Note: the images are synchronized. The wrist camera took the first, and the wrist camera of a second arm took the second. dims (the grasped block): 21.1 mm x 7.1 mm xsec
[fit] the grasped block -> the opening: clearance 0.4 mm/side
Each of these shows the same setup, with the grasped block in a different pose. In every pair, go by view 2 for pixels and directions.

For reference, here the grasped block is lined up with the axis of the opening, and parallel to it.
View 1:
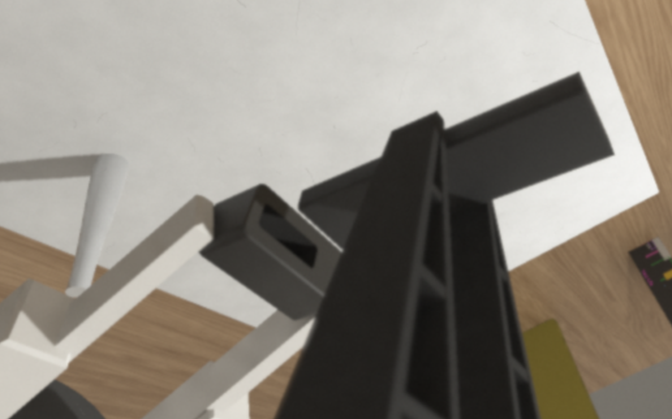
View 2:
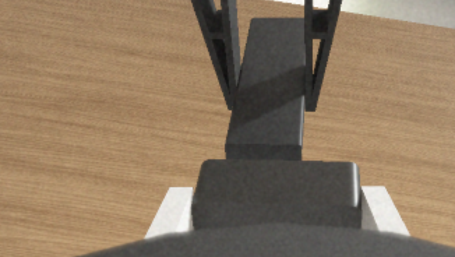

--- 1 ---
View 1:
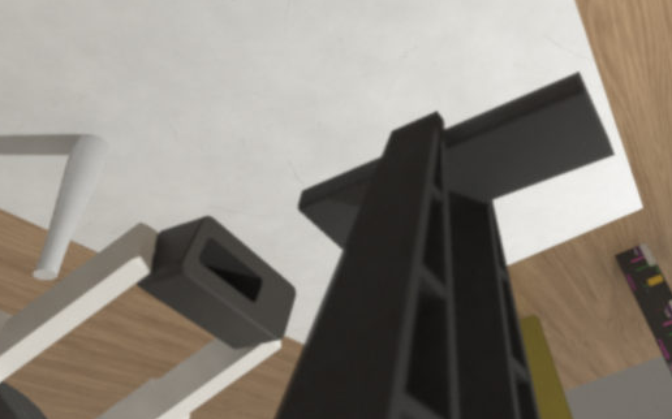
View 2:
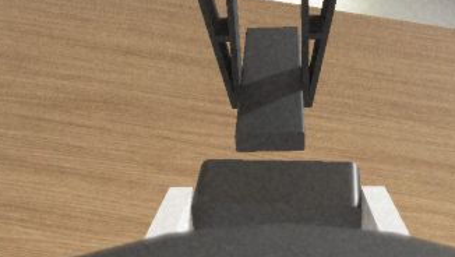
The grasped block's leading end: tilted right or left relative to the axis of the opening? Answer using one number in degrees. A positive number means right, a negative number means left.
3
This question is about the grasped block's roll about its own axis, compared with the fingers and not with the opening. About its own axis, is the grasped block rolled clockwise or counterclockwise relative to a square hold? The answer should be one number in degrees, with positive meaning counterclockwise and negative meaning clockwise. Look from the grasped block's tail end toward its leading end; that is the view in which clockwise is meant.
0
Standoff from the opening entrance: 27.5 mm
